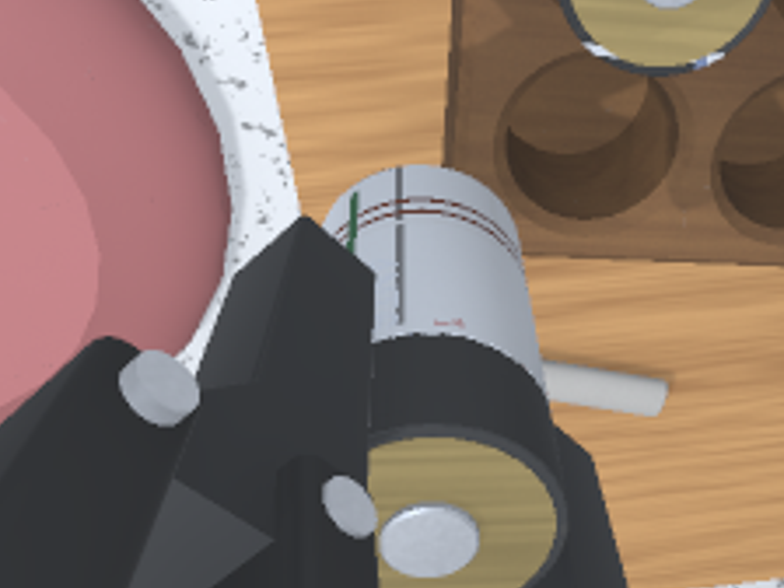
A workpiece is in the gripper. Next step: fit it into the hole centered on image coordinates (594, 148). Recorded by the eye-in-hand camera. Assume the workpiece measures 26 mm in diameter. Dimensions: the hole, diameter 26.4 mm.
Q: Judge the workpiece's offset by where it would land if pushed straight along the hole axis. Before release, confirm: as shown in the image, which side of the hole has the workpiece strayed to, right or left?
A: Left
